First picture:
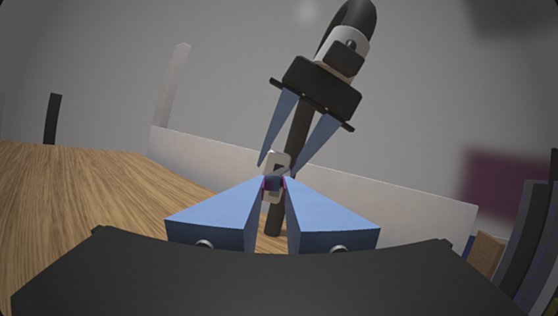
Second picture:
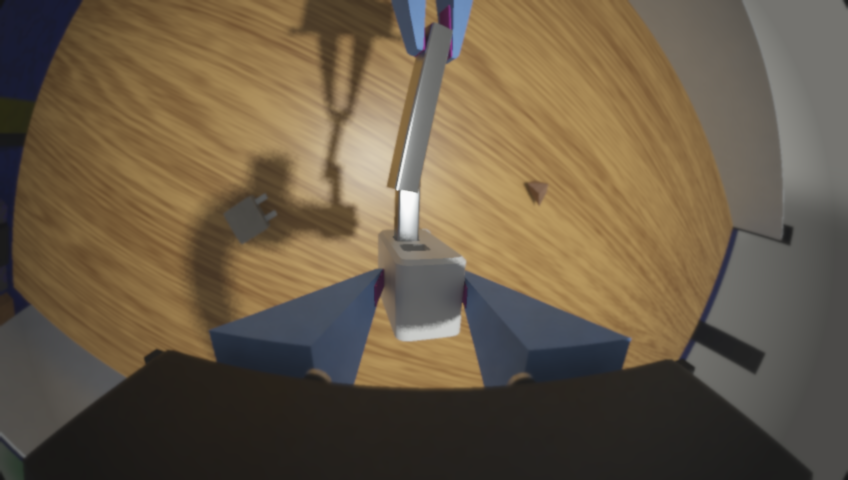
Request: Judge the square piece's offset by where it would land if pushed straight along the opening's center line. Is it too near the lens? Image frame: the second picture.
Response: Yes
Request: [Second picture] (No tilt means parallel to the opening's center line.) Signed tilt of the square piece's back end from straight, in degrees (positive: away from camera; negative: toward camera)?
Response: +3°
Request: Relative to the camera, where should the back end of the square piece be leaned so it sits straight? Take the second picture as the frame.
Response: Toward the camera
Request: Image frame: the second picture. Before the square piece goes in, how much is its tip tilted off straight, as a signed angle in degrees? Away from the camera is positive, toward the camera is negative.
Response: -3°
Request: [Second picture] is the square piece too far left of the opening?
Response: yes
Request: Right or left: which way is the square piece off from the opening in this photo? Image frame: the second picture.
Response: It's off to the left.
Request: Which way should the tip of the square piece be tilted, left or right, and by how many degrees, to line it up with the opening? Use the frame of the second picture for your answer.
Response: Right, 10 degrees
